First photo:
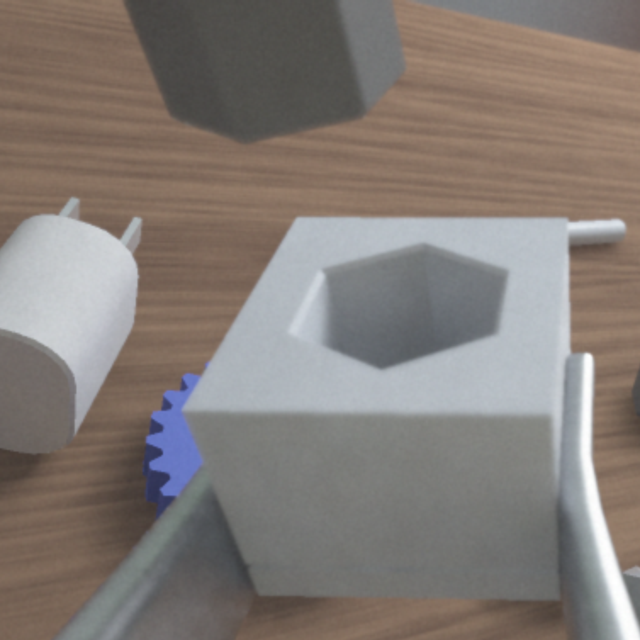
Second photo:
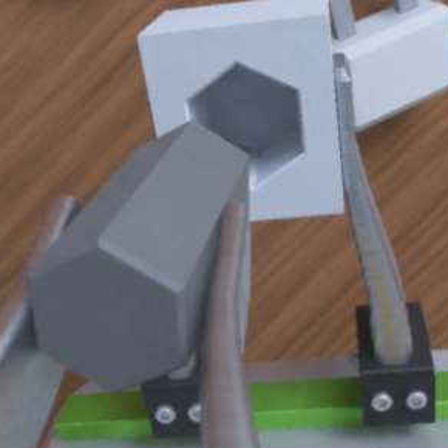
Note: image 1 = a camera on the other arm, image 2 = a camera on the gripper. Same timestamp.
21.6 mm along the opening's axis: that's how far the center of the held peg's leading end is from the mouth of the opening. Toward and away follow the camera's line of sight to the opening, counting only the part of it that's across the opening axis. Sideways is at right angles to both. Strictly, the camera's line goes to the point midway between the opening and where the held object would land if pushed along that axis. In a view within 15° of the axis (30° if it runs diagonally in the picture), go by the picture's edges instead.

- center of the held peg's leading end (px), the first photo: (294, 99)
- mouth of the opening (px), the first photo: (404, 299)
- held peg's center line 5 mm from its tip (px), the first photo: (276, 40)
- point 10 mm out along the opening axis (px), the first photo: (389, 213)
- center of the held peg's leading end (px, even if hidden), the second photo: (195, 180)
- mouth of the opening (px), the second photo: (245, 128)
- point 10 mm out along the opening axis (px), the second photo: (240, 145)
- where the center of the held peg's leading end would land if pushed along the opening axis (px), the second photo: (212, 138)
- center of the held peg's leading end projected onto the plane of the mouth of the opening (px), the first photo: (341, 306)

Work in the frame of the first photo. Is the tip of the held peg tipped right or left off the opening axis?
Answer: right

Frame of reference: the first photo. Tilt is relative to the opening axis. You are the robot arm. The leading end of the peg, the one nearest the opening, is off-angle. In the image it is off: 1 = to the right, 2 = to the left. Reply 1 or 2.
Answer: 1

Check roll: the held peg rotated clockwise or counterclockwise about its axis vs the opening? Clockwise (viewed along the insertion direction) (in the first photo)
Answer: clockwise

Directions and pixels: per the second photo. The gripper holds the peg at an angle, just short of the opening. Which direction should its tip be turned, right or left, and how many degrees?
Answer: Left, 4 degrees

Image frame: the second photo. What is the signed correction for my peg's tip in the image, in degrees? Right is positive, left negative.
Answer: -4°

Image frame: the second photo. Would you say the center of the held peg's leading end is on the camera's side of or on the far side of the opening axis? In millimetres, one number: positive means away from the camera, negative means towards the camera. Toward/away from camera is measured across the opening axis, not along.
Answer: 4.1

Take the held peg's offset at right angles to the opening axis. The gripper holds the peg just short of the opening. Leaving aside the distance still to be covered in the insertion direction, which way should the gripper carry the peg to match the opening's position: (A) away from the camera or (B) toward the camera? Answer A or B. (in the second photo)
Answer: B
